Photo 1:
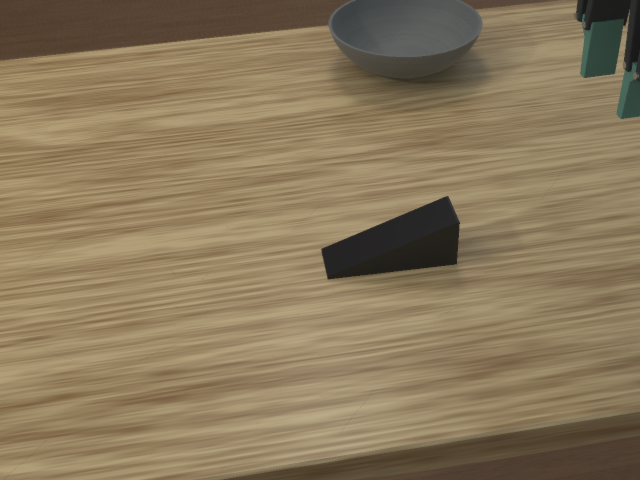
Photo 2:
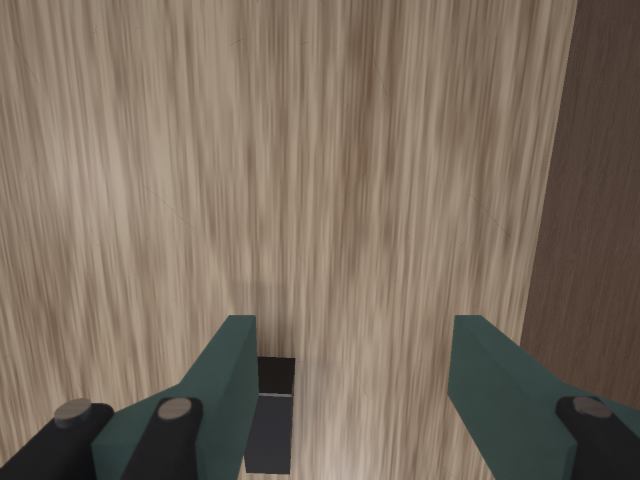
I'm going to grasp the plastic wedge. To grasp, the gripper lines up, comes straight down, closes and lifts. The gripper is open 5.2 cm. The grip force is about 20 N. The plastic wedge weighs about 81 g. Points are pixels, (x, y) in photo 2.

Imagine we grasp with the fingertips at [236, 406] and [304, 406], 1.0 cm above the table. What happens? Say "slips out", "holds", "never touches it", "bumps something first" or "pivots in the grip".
holds
